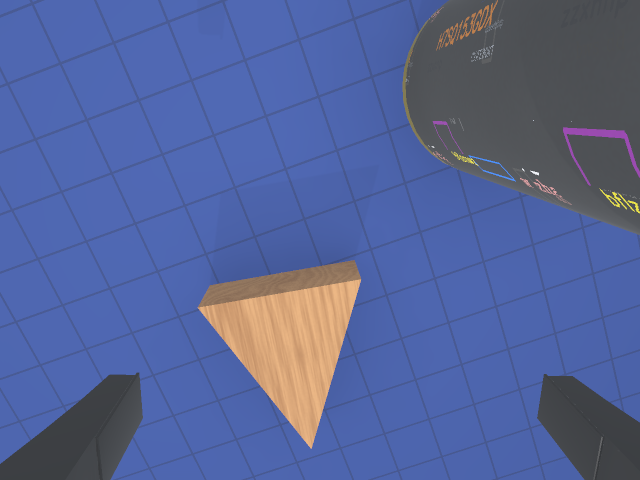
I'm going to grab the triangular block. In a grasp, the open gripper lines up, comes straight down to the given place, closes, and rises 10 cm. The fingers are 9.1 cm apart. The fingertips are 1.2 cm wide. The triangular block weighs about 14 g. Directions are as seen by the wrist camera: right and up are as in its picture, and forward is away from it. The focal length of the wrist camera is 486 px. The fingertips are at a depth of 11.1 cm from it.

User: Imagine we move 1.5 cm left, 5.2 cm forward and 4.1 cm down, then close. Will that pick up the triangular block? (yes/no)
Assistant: no

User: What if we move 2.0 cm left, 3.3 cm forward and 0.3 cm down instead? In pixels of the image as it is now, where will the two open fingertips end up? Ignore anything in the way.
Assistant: (113, 370) and (422, 371)

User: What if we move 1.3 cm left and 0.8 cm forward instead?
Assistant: (99, 384) and (471, 385)

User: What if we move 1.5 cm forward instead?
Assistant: (163, 376) and (513, 377)
